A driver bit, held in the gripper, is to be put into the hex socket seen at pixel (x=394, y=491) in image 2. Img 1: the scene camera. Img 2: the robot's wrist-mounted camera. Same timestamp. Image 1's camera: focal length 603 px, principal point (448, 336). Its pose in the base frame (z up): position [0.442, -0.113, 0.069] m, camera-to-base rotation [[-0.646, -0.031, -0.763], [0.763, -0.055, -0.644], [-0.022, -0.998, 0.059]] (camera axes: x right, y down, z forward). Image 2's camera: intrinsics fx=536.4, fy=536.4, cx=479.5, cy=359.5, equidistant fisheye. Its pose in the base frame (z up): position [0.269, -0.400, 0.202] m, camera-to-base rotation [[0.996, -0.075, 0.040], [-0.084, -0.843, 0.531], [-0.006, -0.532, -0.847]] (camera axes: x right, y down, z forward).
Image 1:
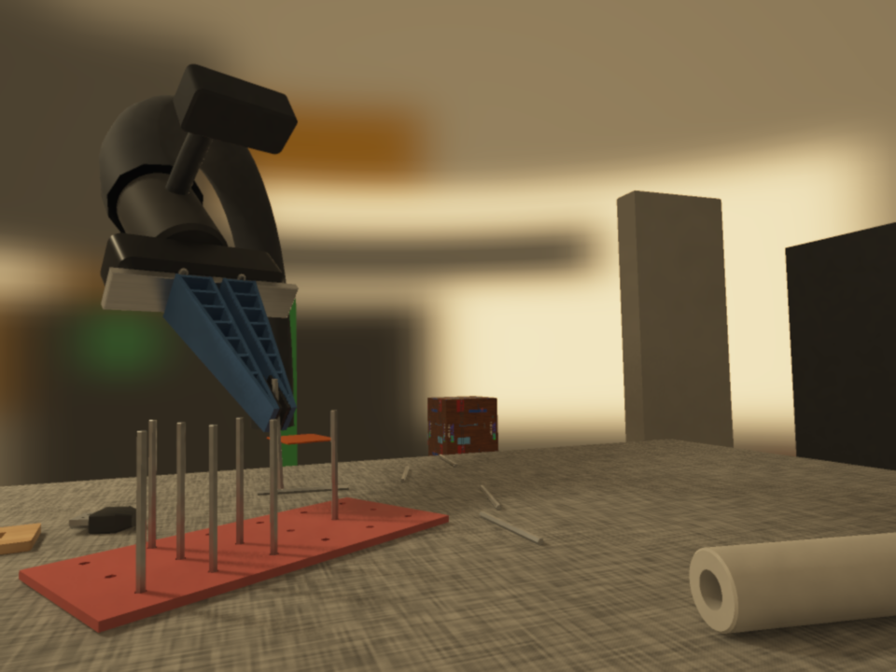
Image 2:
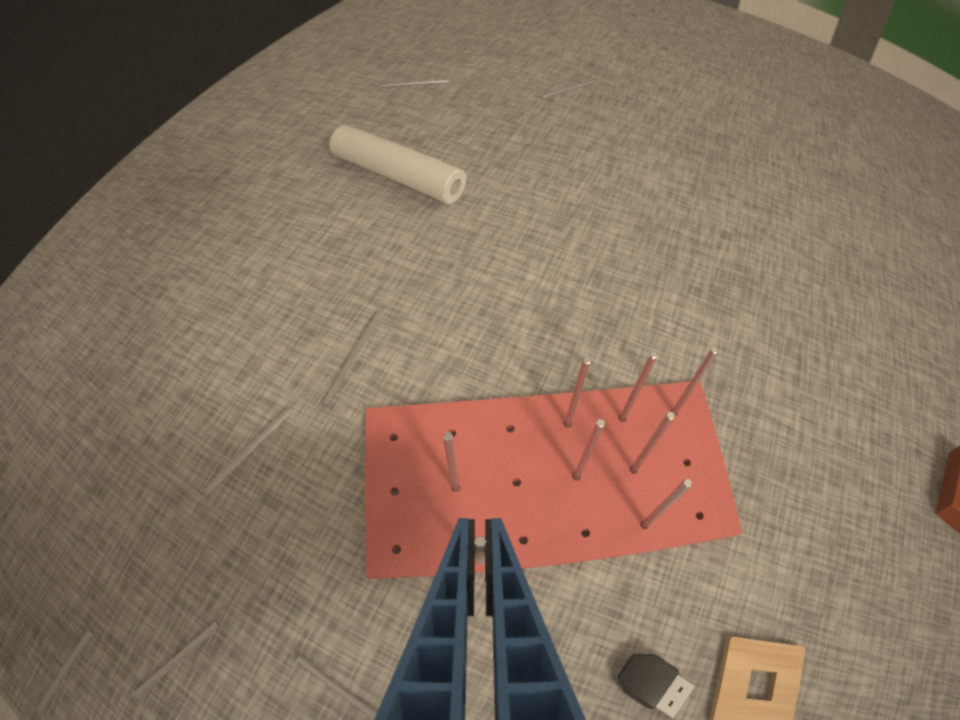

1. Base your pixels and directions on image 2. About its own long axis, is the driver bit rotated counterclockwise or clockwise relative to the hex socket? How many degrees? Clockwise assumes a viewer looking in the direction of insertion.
Hard to tell from this view: probably between 11° clockwise and 21° counterclockwise. I'd look again from closer, or from another side.
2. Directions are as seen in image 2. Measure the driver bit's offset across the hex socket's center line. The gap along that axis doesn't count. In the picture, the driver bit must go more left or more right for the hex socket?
More left
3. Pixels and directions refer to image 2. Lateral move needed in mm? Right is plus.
-33.2 mm
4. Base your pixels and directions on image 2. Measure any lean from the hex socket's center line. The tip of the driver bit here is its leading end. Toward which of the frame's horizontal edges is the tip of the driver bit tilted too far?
Toward the top edge
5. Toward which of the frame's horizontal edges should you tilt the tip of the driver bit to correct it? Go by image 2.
Toward the bottom edge
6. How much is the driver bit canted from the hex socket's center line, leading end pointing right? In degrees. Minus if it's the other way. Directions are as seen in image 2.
0
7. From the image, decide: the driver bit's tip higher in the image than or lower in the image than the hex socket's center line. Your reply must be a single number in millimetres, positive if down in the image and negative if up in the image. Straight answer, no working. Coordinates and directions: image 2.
29.3
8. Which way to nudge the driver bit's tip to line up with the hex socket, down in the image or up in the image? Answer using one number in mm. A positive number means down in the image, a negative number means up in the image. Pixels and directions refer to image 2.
-29.3
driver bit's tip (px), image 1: (280, 489)
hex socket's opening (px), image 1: (373, 509)
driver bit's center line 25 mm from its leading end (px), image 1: (278, 436)
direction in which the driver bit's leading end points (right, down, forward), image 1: [0.09, 0.99, -0.12]
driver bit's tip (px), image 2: (479, 561)
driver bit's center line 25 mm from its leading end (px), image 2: (479, 553)
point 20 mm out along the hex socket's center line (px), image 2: (386, 473)
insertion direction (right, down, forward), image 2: [0.01, 0.53, 0.85]
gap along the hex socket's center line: 11.2 mm
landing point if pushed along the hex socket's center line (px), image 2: (480, 566)
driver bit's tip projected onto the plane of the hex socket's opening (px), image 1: (280, 512)
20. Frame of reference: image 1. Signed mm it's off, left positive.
43.8 mm
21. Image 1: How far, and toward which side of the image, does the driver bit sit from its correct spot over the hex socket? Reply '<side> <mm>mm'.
left 43.8mm
